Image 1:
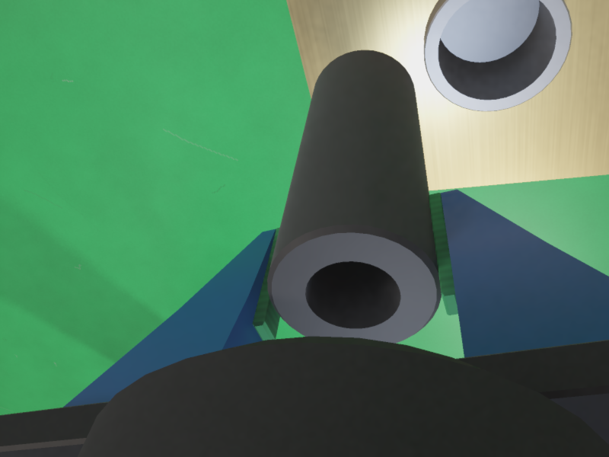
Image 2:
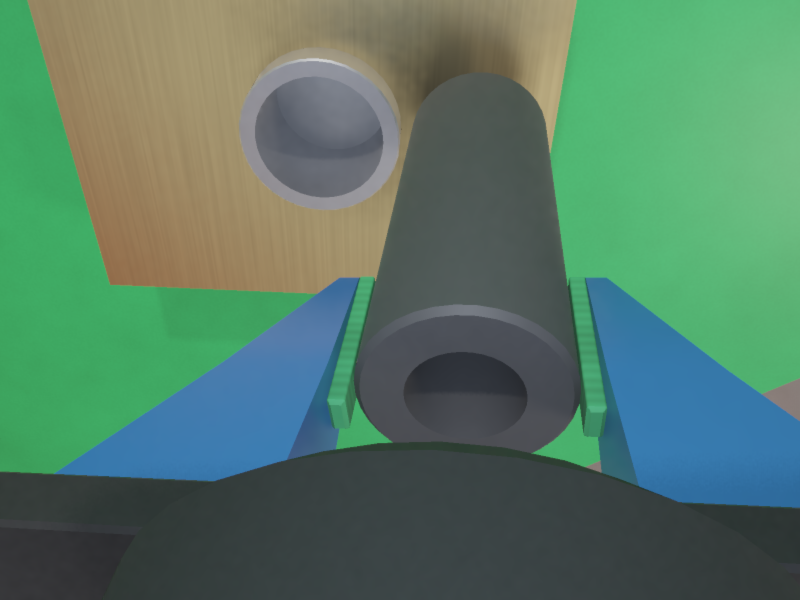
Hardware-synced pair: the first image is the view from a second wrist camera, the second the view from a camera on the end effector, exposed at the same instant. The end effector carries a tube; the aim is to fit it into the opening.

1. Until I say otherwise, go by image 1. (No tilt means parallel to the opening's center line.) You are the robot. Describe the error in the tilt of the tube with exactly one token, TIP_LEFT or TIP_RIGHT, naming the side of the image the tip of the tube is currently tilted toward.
TIP_LEFT
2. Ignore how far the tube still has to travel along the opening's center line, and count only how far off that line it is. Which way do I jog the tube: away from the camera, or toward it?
toward
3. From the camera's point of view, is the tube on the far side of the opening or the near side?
The far side
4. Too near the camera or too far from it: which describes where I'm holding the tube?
Too far from it.
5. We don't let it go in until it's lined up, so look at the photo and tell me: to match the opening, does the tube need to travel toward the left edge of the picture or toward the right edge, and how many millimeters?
Toward the right edge, 34.8 mm
